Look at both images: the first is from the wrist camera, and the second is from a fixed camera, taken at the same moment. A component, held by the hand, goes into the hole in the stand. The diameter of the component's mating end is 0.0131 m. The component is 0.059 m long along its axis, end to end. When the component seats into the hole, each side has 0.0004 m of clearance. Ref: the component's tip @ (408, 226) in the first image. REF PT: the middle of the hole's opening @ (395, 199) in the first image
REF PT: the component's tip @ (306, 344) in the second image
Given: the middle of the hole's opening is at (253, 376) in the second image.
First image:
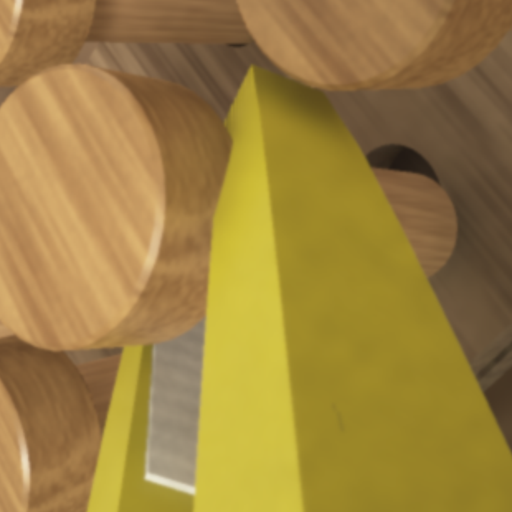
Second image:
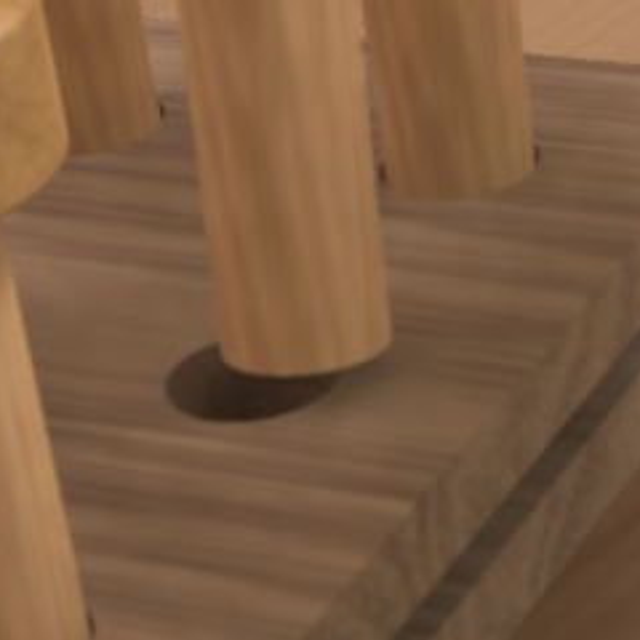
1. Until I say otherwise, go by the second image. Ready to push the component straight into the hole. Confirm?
Not yet. Tilt the component's rear end 2.2 degrees to the left and 9.0 degrees toward the viewer, pivoting on its leading end. Shift the component 4 mm to the left and 2 mm away from the viewer. Then push it straight in.
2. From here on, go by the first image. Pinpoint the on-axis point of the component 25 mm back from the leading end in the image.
(289, 219)
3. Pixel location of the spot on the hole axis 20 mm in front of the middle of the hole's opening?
(294, 214)
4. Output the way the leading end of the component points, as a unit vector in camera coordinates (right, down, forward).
[0.64, 0.13, 0.76]
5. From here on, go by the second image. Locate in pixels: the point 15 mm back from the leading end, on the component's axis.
(284, 156)
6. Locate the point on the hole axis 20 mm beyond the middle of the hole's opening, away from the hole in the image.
(213, 143)
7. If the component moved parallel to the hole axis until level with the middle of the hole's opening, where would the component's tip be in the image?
(312, 379)
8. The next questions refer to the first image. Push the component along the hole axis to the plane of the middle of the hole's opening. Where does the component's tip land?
(422, 224)
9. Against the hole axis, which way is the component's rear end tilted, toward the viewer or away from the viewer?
toward
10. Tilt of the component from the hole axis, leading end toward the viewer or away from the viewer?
away
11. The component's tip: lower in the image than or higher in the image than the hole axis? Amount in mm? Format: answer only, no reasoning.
4 mm lower
